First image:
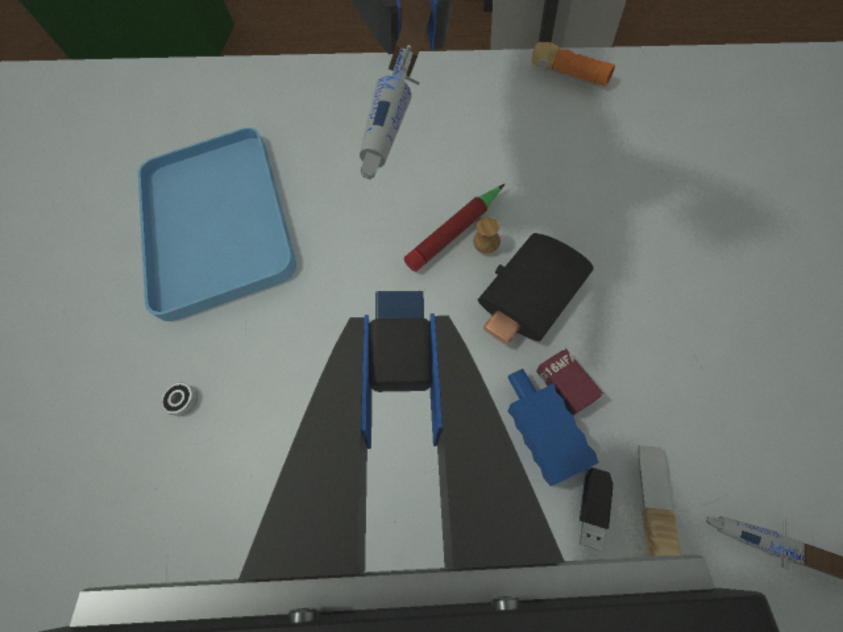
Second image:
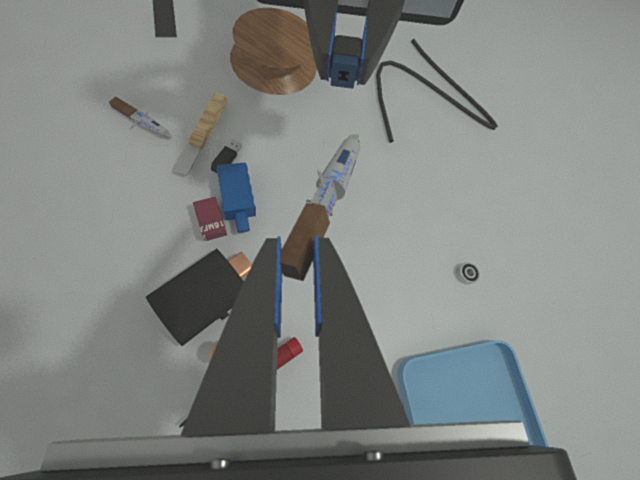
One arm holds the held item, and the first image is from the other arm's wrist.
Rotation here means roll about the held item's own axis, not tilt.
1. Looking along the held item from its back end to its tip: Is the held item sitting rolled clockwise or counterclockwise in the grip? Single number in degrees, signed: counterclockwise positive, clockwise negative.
17
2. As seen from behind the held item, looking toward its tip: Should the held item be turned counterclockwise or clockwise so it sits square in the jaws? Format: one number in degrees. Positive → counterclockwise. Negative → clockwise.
-17
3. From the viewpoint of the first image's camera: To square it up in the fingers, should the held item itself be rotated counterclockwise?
Yes
